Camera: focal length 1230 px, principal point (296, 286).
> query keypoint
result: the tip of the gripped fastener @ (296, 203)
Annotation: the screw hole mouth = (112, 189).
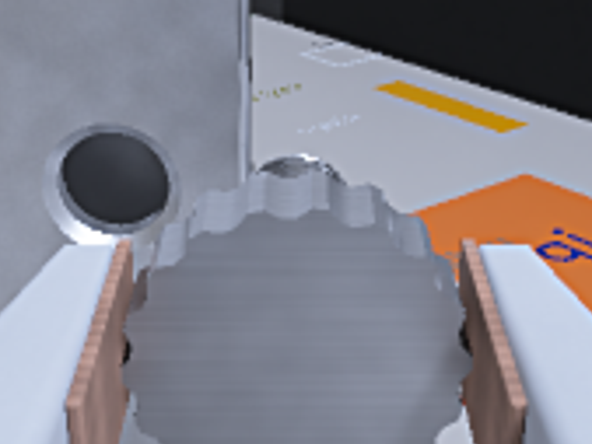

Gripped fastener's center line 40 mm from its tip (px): (296, 340)
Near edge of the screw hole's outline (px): (119, 137)
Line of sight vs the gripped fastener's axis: 23°
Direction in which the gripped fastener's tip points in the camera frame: [0.00, -0.45, 0.89]
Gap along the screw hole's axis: 8.8 mm
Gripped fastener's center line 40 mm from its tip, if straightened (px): (296, 340)
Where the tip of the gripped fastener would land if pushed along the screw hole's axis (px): (296, 180)
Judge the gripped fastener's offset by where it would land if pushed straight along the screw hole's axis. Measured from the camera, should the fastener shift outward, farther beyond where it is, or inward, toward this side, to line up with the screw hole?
Outward
